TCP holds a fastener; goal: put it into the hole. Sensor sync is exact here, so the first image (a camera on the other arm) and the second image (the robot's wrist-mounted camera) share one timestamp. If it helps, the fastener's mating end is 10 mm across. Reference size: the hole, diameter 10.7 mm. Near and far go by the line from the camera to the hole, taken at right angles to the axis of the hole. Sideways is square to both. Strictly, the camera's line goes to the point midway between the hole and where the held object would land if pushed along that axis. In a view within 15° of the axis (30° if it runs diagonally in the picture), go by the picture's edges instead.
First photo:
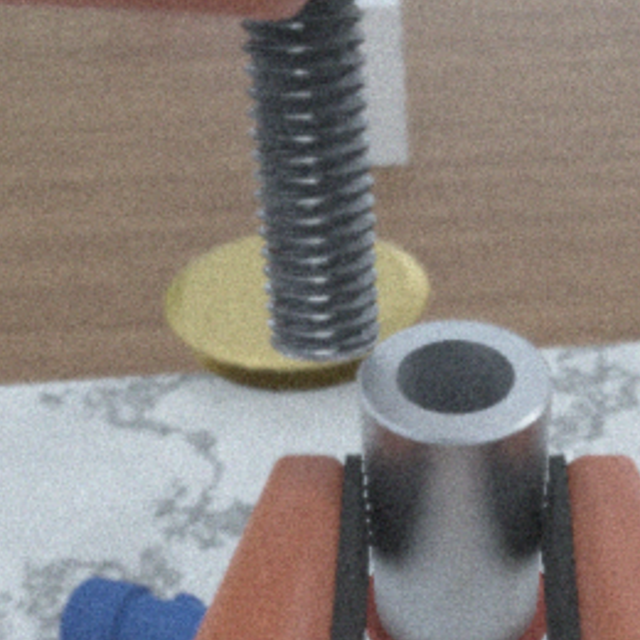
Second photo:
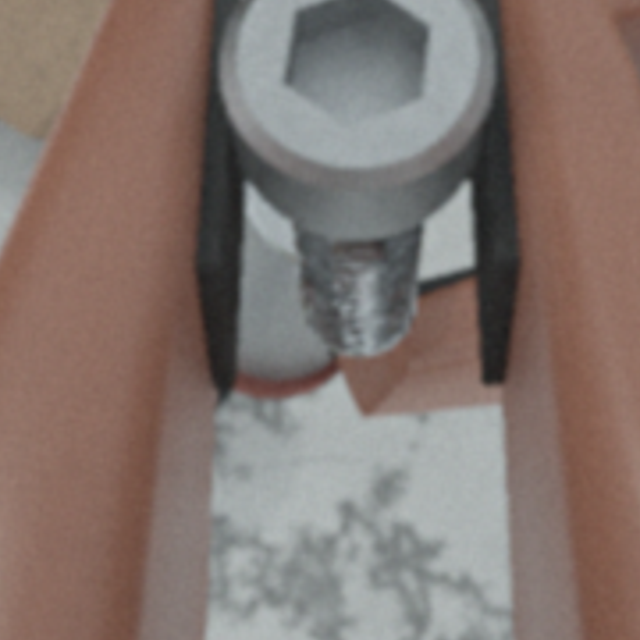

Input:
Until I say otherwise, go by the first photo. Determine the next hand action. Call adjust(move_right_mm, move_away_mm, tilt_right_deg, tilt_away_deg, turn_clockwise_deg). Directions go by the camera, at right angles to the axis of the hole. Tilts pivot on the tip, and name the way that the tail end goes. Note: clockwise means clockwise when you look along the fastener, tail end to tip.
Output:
adjust(11.3, -3.7, -1, -14, 0)
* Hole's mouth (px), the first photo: [455, 375]
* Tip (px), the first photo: [325, 342]
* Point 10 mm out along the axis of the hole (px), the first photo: [454, 279]
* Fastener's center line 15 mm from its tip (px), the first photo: [313, 170]
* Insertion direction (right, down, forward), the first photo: [-0.02, 0.70, 0.72]
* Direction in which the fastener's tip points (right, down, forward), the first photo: [-0.01, 0.85, 0.52]
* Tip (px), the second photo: [358, 301]
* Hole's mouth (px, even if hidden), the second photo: [338, 180]
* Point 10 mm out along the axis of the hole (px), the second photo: [363, 132]
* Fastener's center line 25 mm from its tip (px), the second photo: [358, 206]
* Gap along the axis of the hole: 1.5 mm
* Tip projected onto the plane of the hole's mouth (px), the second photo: [354, 307]
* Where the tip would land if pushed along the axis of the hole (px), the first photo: [327, 356]
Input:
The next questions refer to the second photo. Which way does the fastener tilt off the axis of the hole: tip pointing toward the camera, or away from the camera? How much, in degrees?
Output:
11° away
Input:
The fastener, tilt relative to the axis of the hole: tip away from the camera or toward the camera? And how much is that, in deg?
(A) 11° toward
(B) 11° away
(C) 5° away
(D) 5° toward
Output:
B
